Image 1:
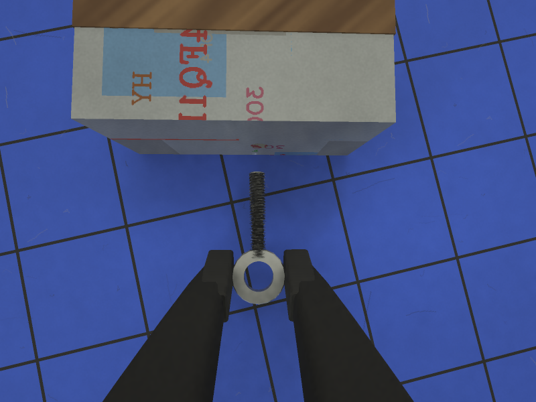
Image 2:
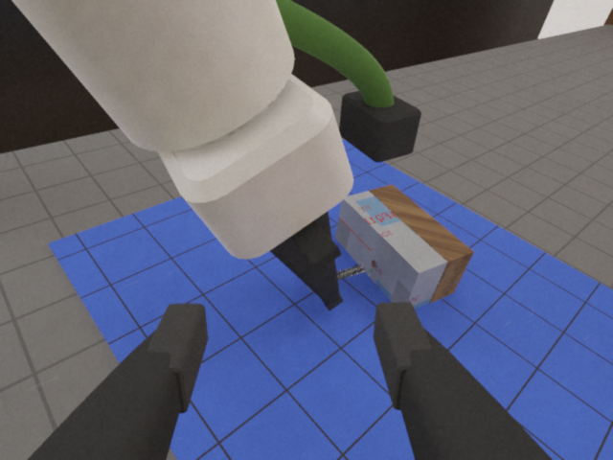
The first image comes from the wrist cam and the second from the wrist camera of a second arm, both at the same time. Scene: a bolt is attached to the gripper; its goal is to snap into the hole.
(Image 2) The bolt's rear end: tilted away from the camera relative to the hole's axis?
No
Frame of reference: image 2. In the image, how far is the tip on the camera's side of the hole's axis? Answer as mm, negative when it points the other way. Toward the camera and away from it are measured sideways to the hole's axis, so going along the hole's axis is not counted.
-1.3
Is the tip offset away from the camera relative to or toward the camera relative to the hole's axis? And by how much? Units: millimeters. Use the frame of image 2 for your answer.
Away, 1.3 mm
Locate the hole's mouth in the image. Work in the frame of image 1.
(259, 146)
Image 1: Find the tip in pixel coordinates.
(256, 173)
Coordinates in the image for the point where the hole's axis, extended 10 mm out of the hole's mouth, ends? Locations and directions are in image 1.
(259, 173)
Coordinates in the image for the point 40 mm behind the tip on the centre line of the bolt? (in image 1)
(258, 288)
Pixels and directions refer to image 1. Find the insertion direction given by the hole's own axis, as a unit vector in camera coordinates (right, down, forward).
[0.00, -1.00, 0.05]
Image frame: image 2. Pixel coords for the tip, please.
(362, 268)
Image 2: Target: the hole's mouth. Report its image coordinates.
(374, 264)
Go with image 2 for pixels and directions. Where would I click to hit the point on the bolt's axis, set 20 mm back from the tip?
(338, 275)
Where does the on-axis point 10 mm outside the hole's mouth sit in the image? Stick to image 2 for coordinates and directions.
(362, 268)
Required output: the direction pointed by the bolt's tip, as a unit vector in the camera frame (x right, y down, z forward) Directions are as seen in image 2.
[0.85, -0.20, 0.49]
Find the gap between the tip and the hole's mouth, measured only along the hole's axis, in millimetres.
9.7 mm
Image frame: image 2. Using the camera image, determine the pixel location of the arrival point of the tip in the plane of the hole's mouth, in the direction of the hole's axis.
(373, 264)
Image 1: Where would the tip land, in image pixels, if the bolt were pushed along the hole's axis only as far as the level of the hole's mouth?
(257, 146)
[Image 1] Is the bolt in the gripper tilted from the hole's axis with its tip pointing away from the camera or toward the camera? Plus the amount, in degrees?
Away, 4.1 deg
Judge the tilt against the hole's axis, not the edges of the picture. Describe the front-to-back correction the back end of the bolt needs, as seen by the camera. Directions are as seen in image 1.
Leaning away from the camera
